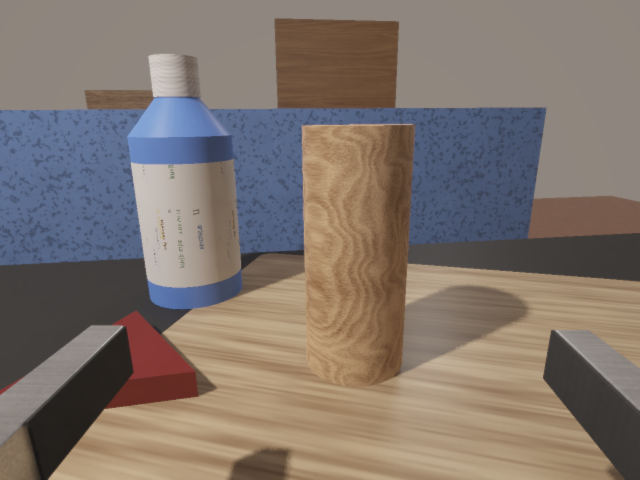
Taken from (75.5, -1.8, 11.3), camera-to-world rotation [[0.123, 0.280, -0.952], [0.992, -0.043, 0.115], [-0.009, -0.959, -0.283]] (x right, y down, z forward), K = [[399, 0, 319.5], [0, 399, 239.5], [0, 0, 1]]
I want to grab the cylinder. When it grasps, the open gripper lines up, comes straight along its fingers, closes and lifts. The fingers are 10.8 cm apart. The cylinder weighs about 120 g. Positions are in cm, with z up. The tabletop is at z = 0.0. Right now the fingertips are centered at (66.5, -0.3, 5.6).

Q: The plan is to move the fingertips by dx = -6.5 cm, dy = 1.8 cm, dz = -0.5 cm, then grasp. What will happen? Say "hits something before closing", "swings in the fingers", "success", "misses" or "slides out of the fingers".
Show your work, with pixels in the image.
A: Open fingertips: (226, 273) and (481, 274)
Their height above the table: 5.1 cm
Way in: clear.
The fingers overlap it by 0.6 cm from their tips.
They meet a corner or a slope.
That's too steep for friction to hold.
Answer: slides out of the fingers

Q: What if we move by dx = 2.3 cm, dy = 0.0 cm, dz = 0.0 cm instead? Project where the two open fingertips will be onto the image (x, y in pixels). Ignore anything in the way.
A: (94, 409) and (623, 418)

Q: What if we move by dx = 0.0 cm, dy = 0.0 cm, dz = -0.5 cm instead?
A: (132, 364) and (543, 369)
